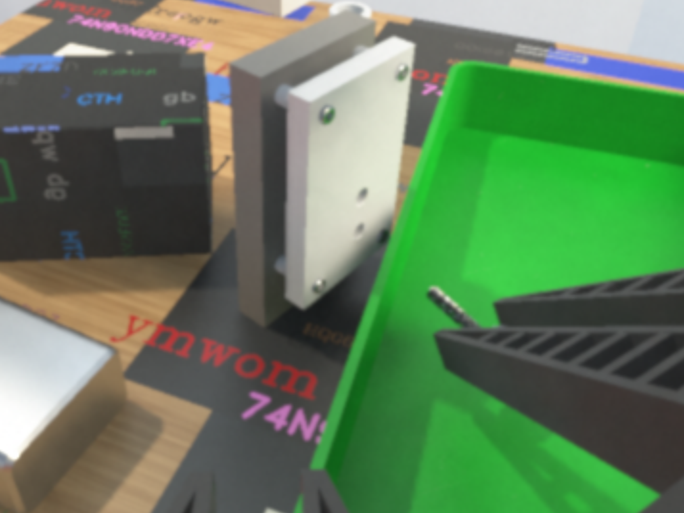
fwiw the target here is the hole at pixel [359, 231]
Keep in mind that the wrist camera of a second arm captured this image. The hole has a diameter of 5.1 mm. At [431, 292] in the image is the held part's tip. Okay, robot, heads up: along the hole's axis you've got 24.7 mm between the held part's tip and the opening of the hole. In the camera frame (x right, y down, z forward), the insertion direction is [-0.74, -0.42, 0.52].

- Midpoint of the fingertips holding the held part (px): [474, 332]
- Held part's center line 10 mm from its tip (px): [456, 314]
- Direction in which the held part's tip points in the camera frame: [-0.54, -0.52, 0.66]
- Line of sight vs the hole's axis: 63.6 deg
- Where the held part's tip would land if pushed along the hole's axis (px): [360, 251]
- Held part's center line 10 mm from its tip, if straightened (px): [462, 310]
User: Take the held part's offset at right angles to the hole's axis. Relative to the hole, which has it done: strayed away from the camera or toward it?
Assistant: away
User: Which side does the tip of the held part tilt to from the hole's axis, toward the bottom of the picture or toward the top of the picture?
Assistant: Up
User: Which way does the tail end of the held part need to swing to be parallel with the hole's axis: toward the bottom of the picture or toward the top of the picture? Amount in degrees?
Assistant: 10.3 deg up
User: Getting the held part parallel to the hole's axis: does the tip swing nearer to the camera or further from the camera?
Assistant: Nearer
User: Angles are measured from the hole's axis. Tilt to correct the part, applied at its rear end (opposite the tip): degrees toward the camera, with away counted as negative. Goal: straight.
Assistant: -10.9°
